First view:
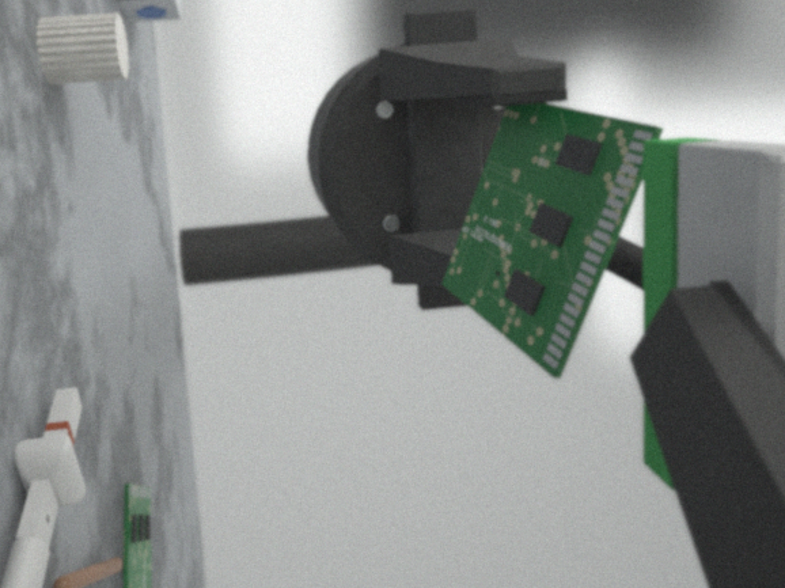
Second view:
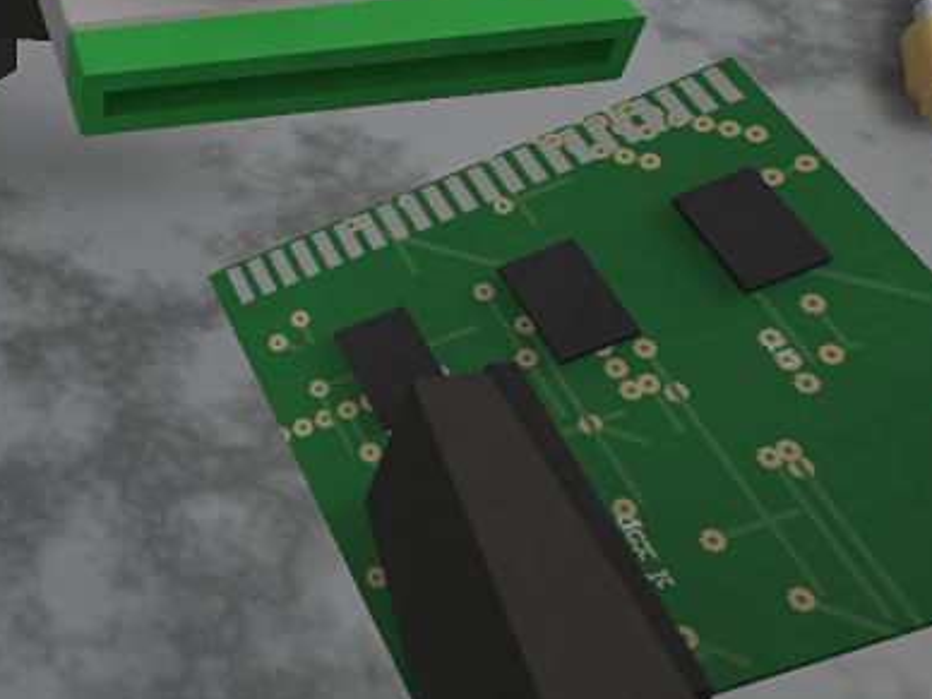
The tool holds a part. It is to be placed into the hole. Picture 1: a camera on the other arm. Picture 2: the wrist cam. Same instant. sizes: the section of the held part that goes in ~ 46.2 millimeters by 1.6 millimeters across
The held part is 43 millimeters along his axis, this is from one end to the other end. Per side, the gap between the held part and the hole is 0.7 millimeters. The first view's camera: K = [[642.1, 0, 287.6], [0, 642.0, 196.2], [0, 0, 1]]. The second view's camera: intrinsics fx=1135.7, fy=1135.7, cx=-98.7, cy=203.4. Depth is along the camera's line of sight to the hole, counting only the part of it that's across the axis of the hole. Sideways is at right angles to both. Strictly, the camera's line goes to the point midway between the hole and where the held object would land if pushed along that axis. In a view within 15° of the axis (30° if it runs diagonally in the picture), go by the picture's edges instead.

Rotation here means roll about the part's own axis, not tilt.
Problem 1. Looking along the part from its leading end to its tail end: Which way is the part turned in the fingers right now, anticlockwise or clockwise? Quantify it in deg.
20° clockwise
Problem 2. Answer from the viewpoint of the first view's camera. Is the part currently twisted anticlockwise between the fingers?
No
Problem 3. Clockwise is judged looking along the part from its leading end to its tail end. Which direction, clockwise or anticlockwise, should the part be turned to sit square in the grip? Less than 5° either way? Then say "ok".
Anticlockwise
